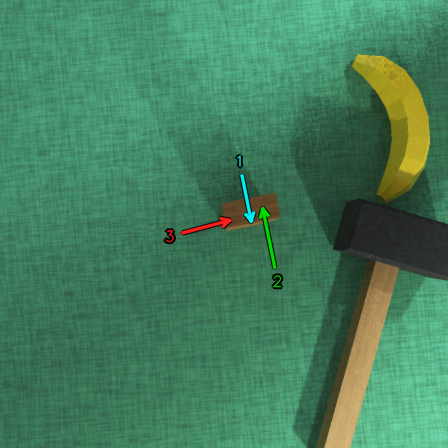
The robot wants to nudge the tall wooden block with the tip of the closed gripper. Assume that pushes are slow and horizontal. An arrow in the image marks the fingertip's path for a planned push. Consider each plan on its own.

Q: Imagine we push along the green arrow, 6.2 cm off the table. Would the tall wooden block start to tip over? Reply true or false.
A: true

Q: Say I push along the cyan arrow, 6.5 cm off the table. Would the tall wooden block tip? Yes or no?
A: Yes
